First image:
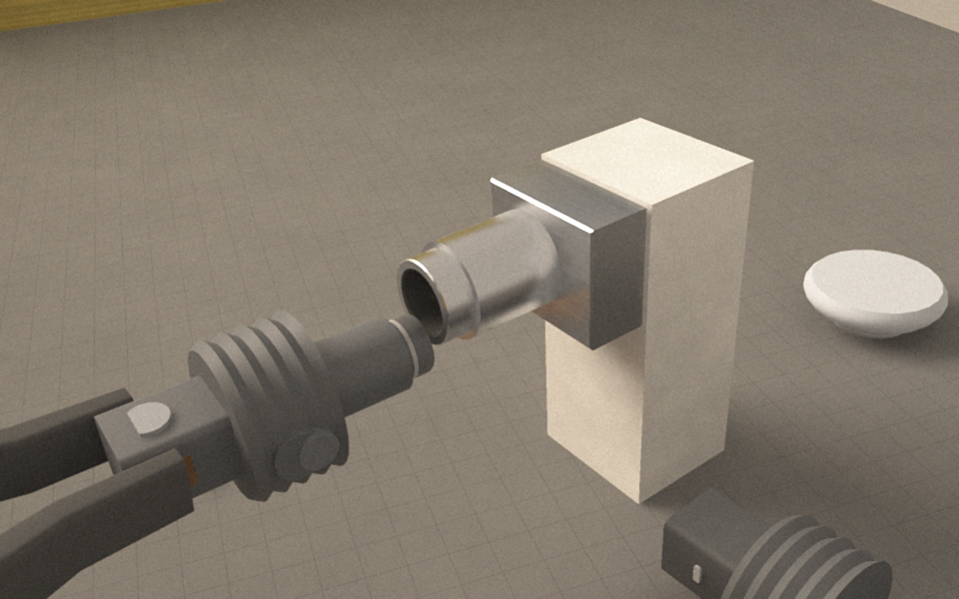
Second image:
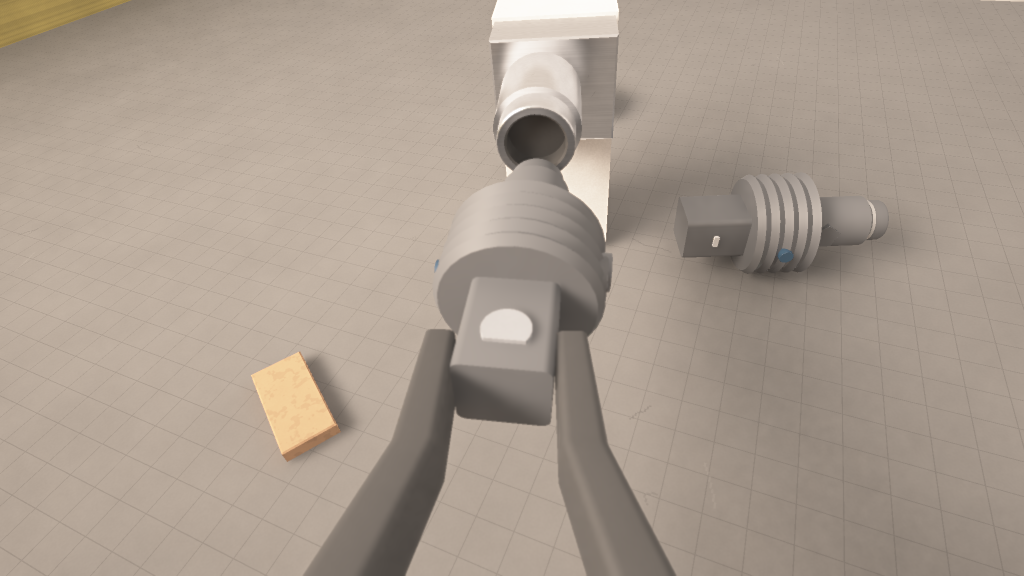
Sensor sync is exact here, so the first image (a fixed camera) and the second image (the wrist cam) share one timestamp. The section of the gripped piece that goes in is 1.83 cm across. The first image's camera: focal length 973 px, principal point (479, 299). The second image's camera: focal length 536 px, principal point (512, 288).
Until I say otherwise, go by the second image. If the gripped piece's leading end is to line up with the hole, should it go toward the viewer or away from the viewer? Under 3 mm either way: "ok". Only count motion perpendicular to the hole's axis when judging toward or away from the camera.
toward
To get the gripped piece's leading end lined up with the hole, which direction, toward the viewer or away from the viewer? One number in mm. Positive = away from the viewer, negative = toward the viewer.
-12
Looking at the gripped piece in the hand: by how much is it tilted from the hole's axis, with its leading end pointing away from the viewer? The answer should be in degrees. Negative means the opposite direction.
0
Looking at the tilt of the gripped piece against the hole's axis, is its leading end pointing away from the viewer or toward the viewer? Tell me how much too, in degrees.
0°
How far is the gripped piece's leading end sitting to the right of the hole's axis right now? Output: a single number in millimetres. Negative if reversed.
2
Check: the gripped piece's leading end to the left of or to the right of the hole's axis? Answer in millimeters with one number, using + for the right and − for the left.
2
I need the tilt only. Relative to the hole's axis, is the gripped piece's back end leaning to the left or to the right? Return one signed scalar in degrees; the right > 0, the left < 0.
-2
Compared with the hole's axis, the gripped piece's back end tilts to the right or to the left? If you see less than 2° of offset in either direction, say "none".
left
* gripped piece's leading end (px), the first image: (418, 342)
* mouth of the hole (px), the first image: (421, 303)
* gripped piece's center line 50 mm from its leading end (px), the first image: (259, 409)
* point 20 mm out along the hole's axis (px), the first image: (361, 328)
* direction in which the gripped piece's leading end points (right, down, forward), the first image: [0.82, -0.34, 0.45]
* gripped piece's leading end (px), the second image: (537, 180)
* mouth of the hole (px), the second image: (535, 144)
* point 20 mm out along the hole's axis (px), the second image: (532, 177)
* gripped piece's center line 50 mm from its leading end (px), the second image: (521, 280)
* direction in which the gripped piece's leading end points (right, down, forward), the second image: [0.12, -0.69, 0.71]
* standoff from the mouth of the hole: 2 mm
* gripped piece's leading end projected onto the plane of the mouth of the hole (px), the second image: (537, 177)
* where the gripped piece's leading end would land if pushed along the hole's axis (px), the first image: (425, 339)
